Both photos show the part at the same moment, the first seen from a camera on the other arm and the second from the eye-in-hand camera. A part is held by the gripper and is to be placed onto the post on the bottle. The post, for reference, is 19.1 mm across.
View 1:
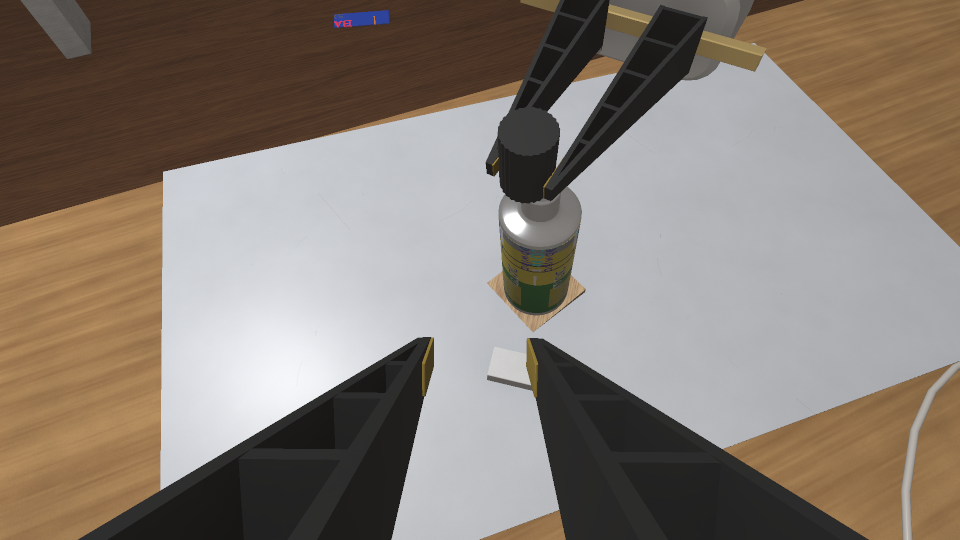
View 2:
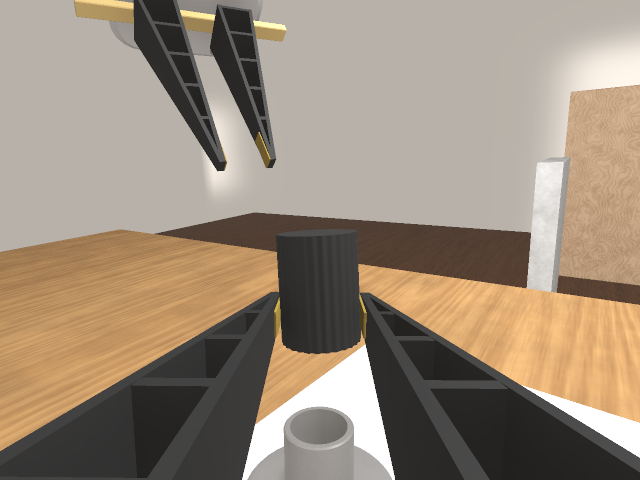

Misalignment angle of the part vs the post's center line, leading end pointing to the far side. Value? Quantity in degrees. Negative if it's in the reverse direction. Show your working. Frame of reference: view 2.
If it were straight, the part would be seen about 68° from end-on
It's seen about 70° from end-on
Its rear end leans 70 - 68 = 2° to the far side, so its leading end points to the near side
Answer: -2
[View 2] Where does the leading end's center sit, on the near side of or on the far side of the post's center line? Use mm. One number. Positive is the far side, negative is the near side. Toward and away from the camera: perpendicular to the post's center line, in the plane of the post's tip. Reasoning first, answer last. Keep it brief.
View 2: leading end at [321, 338], post at [318, 425]
View 1: leading end at [526, 180], post at [541, 188]
Let g be the gap along the axis, d the offset away from view 2's camera, and s the offset to the right in view 2
s ≈ 1.0 mm
In view 2 it looks 23.3 mm out along the axis: 0.84 g + 0.55 d = 23.3
In view 1 it looks 3.1 mm out along the axis: 0.6 g - 0.72 d + 0.35 s = 3.1
Solving: g = 19.6 mm, d = 12.5 mm
Answer: +12.5
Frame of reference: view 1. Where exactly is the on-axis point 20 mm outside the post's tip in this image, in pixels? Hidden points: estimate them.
[542, 160]
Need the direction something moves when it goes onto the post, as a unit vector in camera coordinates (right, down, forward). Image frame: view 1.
[0.07, 0.47, 0.88]
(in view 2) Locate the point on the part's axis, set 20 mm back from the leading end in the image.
[318, 272]
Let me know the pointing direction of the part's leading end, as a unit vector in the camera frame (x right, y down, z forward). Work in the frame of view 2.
[0.05, 0.99, 0.10]
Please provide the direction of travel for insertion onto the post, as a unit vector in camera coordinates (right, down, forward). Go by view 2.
[0.01, 0.99, 0.13]
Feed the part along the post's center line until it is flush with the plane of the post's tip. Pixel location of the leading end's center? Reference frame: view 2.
[322, 400]
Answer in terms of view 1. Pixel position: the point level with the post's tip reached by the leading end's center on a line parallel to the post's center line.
[526, 206]
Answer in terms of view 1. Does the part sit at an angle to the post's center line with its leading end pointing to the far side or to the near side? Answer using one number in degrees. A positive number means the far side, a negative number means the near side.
+2
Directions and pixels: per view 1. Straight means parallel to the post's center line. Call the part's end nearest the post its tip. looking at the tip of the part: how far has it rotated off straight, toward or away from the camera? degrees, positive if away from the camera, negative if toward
+2°
